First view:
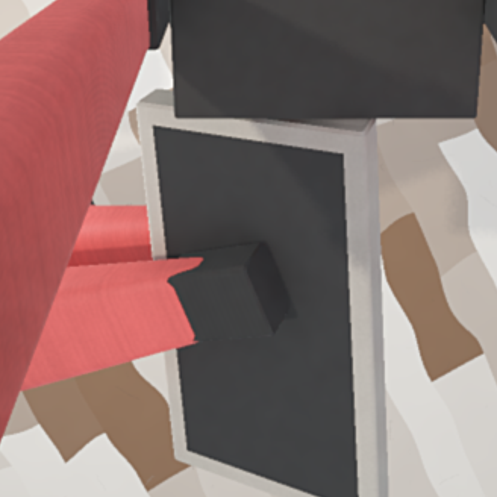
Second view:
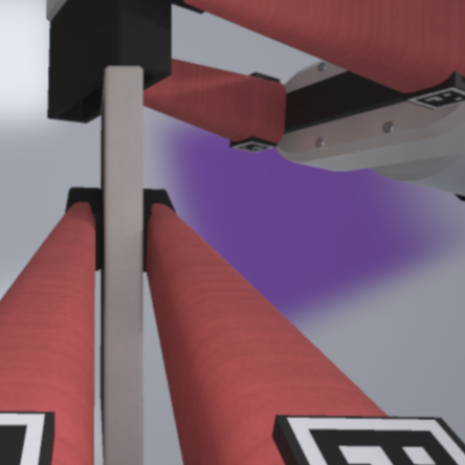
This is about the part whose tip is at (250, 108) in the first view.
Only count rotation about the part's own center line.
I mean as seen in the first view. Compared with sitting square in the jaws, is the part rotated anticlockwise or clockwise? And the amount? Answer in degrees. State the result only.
Anticlockwise, 0.1°
